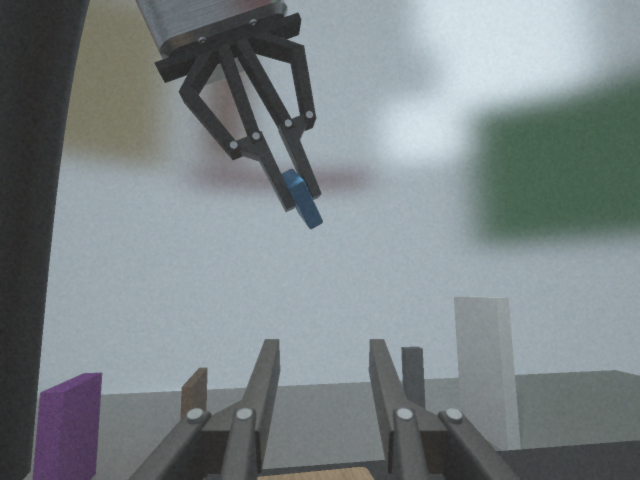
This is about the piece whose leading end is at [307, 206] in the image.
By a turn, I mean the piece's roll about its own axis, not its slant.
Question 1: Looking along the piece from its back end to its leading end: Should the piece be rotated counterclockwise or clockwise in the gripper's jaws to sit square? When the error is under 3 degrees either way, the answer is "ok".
Counterclockwise
